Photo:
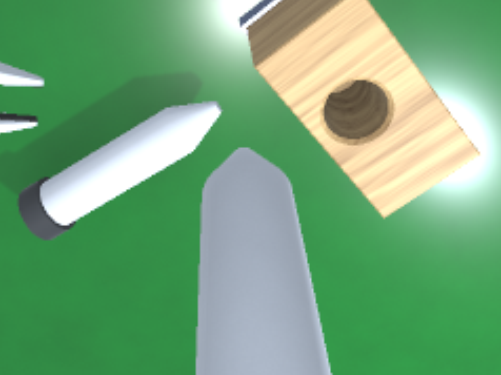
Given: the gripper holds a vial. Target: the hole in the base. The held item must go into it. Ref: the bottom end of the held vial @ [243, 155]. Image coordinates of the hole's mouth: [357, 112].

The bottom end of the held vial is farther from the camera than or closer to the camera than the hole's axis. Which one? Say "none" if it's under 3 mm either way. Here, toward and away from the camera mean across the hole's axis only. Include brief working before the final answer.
Tip at [243, 155], hole at [357, 112]
Gap along the axis ≈ 57.8 mm
Pushed straight in, it lands at [236, 90]
Its miss has a component of 57.8 px closer to the camera
Scale that way ≈ 2.05 px/mm
Offset = 57.8 / 2.05 = 28.2 mm
Final answer: Closer
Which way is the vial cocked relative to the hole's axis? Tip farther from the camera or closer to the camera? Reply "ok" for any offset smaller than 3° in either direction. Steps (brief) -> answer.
If it were straight, the vial would be seen about 30° from end-on
It's seen about 31° from end-on
Its tail end leans 31 - 30 = 1° farther from the camera, so its tip points closer to the camera
Final answer: ok
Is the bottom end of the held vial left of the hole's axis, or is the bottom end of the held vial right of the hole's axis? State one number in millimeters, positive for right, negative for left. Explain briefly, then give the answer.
Tip at [243, 155], hole at [357, 112]
Gap along the axis ≈ 57.8 mm
Pushed straight in, it lands at [236, 90]
Its miss has a component of 107.4 px left
Scale that way ≈ 2.28 px/mm
Offset = 107.4 / 2.28 = 47.1 mm
Final answer: -47.1
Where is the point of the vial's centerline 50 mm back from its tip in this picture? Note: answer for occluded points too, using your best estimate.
[251, 250]
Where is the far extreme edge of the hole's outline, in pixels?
[365, 139]
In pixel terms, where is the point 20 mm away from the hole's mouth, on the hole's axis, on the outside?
[368, 132]
